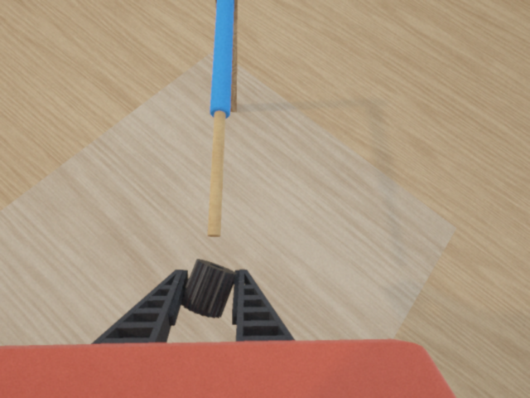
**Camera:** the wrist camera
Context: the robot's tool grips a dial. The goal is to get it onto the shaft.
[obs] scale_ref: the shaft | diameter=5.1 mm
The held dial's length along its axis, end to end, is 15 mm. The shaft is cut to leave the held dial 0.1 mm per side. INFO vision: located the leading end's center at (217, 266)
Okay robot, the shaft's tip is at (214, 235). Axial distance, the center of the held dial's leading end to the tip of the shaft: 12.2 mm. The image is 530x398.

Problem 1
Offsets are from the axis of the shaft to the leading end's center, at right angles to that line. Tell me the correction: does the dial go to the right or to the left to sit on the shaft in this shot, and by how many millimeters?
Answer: To the left, 1.7 millimeters
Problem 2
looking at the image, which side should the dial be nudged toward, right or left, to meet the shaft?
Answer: left
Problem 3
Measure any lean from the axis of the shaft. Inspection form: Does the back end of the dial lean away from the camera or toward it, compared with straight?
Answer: The back end leans 13° away from the camera.
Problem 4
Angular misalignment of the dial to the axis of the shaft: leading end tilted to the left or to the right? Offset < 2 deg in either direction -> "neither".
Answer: Right
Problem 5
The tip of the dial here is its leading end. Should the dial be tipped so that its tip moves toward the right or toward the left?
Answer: Its tip should move toward the left.
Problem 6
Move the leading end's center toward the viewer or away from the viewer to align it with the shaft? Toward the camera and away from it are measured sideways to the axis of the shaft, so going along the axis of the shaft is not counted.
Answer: Away
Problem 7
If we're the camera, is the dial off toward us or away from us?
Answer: toward us
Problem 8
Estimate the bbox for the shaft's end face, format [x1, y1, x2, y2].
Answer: [207, 234, 220, 237]
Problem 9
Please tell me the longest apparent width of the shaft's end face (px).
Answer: 13
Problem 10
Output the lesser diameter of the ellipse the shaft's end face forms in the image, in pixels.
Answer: 3
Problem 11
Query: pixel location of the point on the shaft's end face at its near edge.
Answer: (214, 234)
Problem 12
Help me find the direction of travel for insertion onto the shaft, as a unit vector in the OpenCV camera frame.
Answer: [-0.01, -0.94, 0.34]
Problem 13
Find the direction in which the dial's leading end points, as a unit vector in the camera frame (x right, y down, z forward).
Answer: [0.35, -0.92, 0.17]
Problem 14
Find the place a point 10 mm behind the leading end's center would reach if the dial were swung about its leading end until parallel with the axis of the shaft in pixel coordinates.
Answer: (216, 295)
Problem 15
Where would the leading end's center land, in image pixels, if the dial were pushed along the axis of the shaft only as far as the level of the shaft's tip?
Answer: (218, 233)
